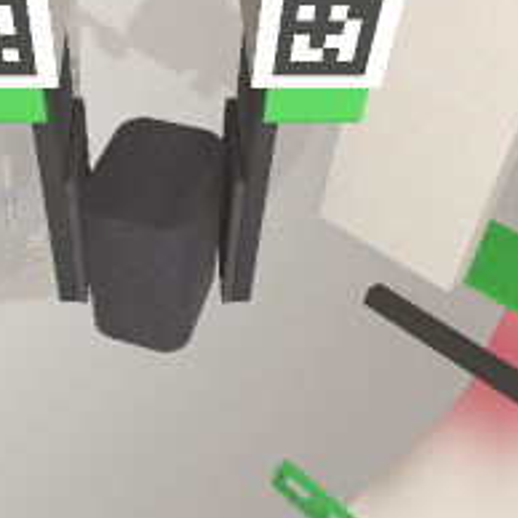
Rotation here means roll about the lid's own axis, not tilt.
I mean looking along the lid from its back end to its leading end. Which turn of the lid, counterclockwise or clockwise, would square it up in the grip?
counterclockwise

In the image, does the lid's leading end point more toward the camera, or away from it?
away
